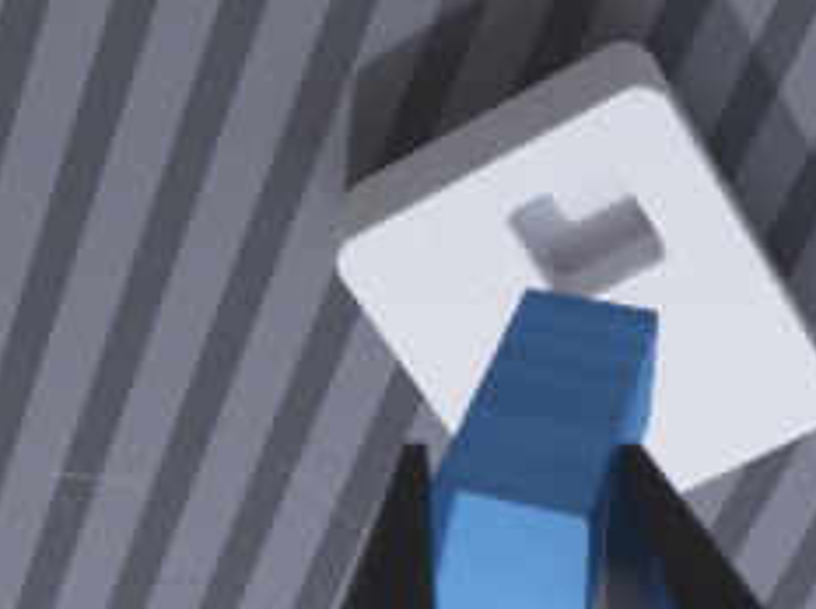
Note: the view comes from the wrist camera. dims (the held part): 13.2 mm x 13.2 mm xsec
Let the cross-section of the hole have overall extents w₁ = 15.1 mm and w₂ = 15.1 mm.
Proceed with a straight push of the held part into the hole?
No. Swing the held part's tail end 18° right, pivoting on its tip. Twist it 32° counterclockwise, as seen from its tail end. Move the held part 2 mm right and 7 mm to the far side. Then guide it straight in.
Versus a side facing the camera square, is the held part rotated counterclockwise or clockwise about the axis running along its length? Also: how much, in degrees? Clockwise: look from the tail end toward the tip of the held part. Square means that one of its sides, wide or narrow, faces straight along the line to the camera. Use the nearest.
counterclockwise, 15°
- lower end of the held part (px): (587, 355)
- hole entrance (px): (587, 235)
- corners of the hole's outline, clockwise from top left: (504, 216), (611, 158), (669, 253), (563, 308)
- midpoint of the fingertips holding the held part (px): (518, 515)
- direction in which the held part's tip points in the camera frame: [0.33, -0.42, 0.84]
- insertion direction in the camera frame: [0.03, -0.37, 0.93]
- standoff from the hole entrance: 40 mm
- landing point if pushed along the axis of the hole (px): (557, 185)
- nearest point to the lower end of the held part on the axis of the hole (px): (624, 414)
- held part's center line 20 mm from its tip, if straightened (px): (609, 477)
